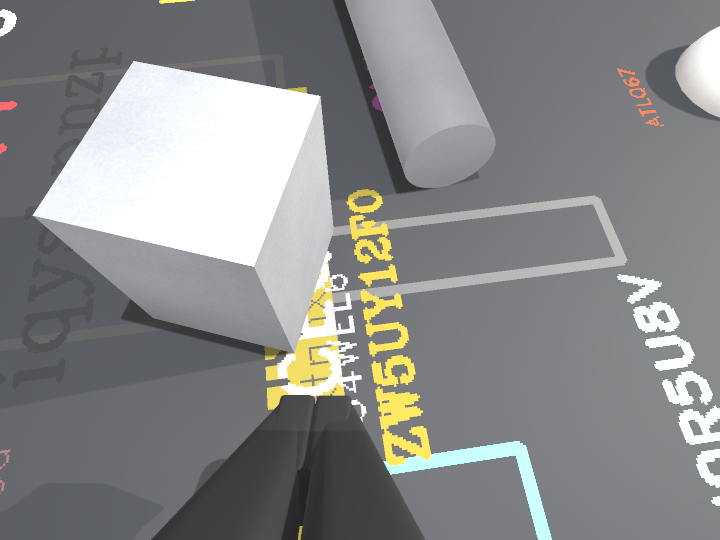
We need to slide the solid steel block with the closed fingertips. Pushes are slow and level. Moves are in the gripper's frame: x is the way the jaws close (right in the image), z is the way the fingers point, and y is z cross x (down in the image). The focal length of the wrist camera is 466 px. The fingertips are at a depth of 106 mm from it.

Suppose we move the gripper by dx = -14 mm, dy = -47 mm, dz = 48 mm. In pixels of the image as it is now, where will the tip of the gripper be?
(281, 177)

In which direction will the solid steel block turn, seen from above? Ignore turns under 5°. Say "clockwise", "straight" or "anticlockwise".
anticlockwise

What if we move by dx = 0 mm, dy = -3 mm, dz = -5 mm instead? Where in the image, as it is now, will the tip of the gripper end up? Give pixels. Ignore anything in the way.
(314, 421)

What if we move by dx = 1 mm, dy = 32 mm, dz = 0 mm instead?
(324, 525)

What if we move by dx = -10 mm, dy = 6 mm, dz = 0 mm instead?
(275, 443)

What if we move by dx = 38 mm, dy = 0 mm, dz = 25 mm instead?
(461, 363)
